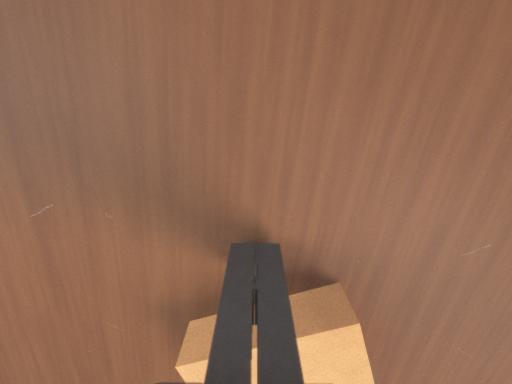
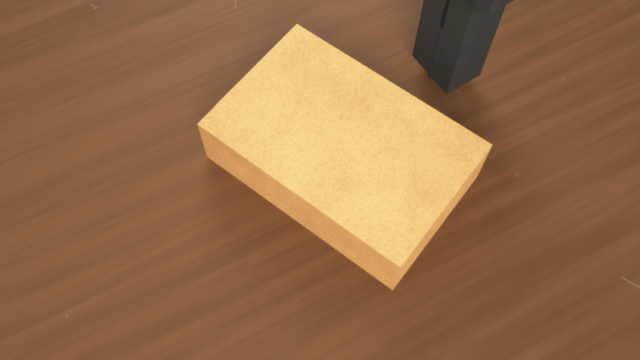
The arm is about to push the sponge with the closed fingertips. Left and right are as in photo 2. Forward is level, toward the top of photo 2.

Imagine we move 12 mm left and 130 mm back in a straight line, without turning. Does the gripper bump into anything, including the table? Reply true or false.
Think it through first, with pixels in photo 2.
Path of the gripper's tip: (445, 67) to (441, 351)
Height above the table: 4 mm to 4 mm
After 28 mm, a finger hits the sponge at (455, 123).
Answer: true
